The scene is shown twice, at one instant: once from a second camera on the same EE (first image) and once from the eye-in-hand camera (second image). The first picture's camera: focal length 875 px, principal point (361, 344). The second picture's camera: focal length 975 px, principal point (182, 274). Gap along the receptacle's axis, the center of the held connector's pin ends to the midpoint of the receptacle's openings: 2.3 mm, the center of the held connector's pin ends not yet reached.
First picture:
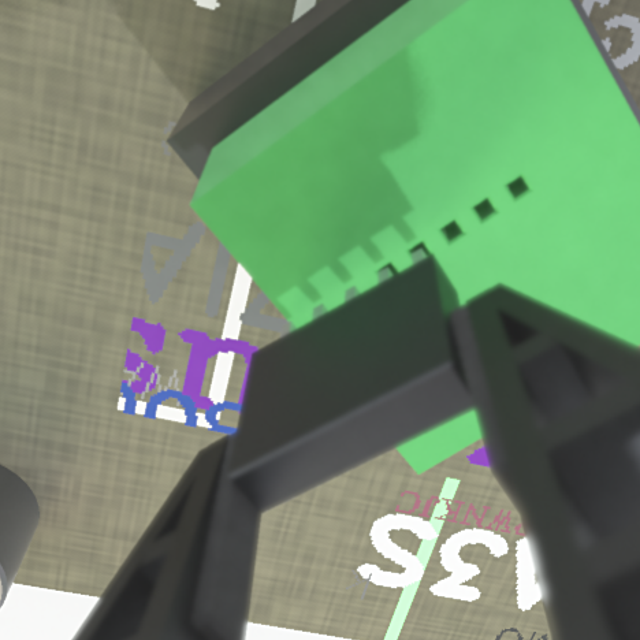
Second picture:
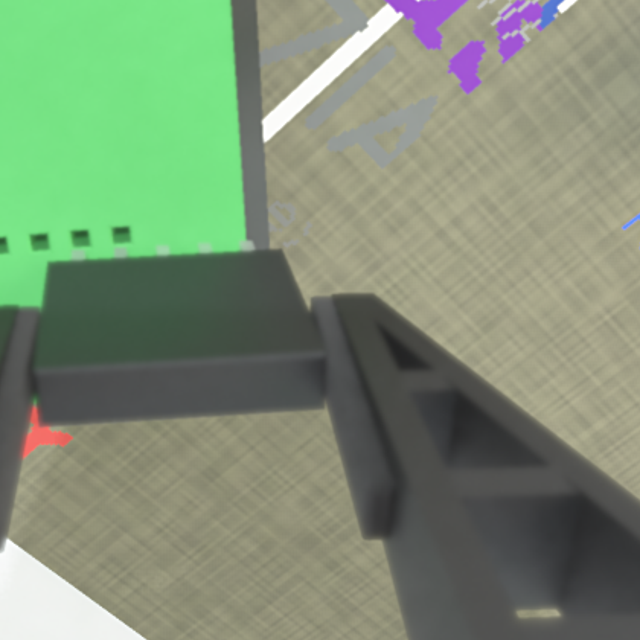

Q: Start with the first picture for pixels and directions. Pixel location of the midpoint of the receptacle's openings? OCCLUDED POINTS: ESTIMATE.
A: (452, 231)

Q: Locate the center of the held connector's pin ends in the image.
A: (352, 292)

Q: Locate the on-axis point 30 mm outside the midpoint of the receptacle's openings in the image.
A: (490, 337)

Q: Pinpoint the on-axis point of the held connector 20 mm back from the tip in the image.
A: (352, 373)

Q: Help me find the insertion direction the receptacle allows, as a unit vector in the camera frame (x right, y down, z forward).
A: [-0.04, -0.47, 0.88]

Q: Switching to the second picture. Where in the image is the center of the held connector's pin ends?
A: (162, 251)

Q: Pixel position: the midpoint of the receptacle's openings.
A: (39, 243)

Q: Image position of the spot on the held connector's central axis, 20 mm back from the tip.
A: (173, 326)

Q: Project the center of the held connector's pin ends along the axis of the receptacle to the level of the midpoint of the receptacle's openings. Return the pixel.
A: (162, 243)

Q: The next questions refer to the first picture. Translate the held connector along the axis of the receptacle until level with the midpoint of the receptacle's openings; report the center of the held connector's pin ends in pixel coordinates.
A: (352, 285)

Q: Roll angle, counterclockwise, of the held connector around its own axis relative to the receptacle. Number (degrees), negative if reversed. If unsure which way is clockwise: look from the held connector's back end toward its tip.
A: -3

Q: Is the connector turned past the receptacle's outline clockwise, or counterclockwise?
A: clockwise

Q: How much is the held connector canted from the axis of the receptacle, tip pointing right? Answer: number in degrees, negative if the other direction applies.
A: 3

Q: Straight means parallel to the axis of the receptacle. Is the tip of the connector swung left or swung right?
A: It's swung right.

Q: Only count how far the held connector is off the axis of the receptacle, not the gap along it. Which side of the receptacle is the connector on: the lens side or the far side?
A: the far side

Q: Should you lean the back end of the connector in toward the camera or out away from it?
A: toward

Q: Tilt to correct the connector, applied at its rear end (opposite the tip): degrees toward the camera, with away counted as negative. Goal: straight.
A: 2°

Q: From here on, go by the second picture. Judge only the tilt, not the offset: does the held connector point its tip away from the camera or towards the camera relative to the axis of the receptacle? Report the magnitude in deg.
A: 2° away

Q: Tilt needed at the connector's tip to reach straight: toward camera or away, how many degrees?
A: Toward, 2°
